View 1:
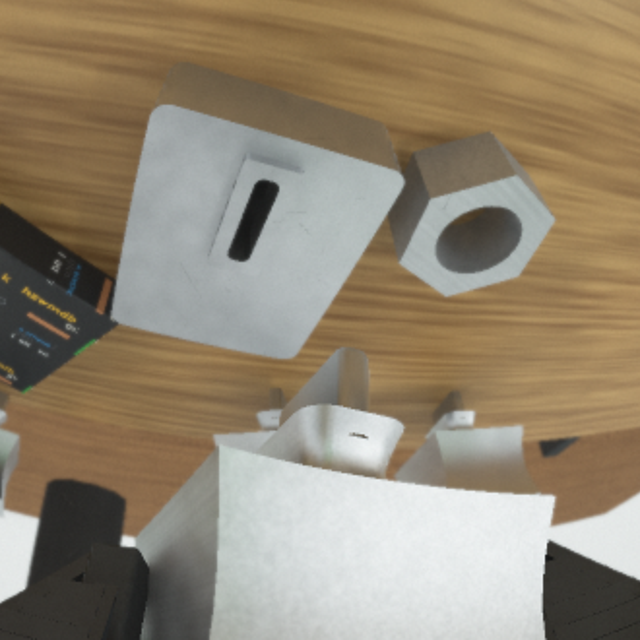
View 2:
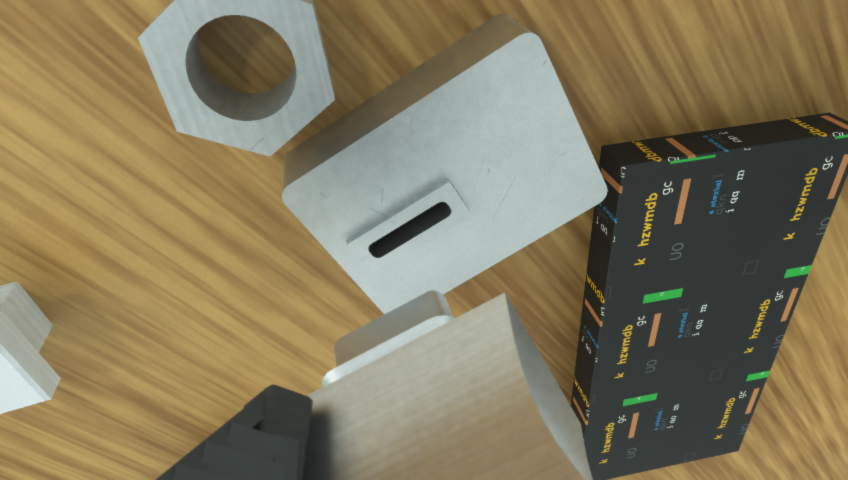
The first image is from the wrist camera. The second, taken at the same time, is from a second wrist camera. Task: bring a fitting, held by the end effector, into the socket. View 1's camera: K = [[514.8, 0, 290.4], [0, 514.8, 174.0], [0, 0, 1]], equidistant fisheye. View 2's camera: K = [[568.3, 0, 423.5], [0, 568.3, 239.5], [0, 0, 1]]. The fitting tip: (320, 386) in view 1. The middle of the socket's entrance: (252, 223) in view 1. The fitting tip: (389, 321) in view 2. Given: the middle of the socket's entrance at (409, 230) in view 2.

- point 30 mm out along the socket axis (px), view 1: (246, 329)
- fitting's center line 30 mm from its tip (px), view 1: (312, 559)
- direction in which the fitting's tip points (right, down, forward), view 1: [0.07, -0.57, 0.82]
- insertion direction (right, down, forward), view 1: [-0.02, -0.59, 0.81]
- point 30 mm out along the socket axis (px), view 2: (429, 297)
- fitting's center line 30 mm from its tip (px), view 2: (421, 449)
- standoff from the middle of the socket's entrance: 44.1 mm
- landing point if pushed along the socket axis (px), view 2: (367, 214)
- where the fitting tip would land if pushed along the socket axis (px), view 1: (308, 215)

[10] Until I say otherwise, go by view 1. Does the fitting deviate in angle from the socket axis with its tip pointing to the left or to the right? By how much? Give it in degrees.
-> right, 5°

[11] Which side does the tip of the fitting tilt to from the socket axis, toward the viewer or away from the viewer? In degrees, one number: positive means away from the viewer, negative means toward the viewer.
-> +2

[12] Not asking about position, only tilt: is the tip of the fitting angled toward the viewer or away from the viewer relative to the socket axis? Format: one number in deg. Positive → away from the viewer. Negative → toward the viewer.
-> +2

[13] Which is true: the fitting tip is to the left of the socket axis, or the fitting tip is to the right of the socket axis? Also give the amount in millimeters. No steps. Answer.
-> right, 12.9 mm

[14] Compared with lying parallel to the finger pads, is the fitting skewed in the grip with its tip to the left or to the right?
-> right

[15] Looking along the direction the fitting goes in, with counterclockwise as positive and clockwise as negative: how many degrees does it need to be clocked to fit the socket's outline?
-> 4°

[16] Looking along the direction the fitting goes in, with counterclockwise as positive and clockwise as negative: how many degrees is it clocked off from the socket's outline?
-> -4°

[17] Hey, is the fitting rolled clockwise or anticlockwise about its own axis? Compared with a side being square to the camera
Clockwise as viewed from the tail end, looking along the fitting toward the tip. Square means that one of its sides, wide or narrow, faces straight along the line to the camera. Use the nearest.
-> clockwise

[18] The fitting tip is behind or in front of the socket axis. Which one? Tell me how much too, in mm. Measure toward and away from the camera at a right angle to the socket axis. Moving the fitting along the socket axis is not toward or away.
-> in front, 2.3 mm

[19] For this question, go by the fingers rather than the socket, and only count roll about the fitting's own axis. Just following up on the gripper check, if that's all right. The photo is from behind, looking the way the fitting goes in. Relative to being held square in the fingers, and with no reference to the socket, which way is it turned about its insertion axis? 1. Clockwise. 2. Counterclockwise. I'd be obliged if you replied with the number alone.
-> 1

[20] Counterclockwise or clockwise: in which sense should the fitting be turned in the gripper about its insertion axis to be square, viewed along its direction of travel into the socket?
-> Counterclockwise

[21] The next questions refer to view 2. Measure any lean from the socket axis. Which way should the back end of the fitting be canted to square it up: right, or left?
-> It should be canted left.

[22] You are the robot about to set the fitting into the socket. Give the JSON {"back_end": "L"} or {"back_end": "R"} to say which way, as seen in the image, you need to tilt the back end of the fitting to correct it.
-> {"back_end": "L"}
